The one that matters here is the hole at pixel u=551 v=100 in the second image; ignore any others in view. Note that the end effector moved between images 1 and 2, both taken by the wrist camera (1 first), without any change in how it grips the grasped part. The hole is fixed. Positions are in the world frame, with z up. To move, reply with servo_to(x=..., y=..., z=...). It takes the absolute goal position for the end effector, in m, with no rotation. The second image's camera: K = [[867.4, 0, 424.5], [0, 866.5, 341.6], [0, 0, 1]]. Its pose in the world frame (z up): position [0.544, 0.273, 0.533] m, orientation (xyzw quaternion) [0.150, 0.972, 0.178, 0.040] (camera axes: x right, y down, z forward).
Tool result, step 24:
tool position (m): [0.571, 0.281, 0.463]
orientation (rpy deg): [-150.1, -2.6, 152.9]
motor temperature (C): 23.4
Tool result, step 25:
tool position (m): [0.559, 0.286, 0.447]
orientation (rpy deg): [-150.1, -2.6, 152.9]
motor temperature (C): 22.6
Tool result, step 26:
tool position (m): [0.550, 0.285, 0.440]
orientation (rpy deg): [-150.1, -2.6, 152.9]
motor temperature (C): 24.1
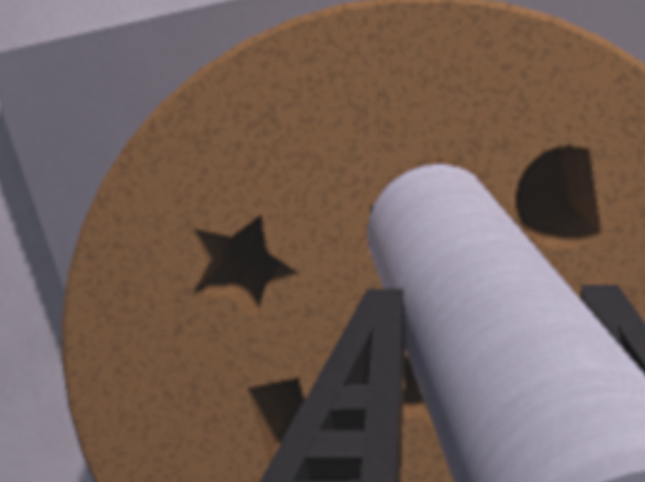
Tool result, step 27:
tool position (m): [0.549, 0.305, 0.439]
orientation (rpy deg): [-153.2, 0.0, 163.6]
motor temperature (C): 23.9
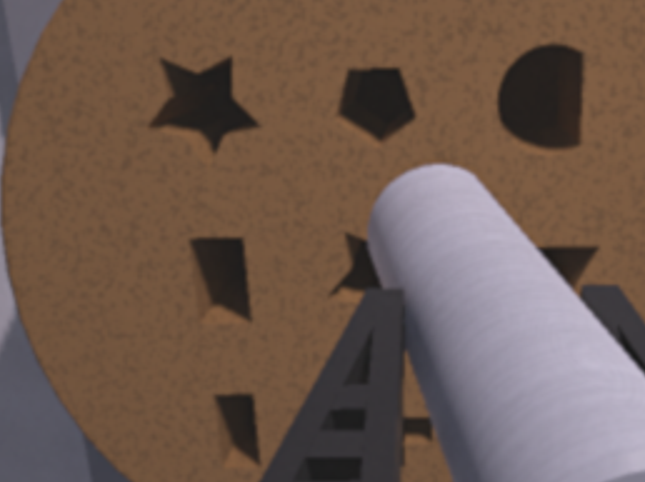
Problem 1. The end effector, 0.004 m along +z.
servo_to(x=0.549, y=0.305, z=0.443)
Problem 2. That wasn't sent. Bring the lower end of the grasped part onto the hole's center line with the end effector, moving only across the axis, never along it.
servo_to(x=0.524, y=0.298, z=0.439)
